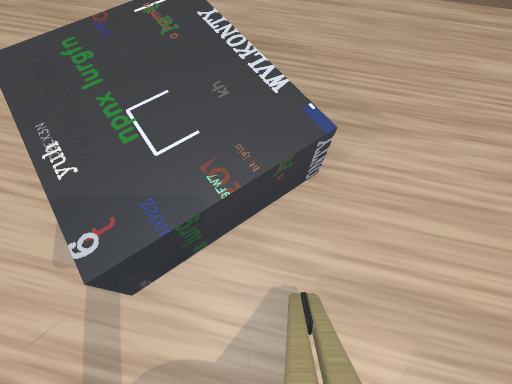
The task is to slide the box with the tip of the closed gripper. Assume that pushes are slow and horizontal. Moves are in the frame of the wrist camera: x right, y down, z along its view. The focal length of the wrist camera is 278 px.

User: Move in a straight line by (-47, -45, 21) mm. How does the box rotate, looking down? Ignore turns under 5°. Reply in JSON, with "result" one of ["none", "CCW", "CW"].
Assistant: {"result": "none"}

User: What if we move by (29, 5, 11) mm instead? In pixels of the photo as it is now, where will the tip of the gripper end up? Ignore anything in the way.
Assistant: (357, 300)
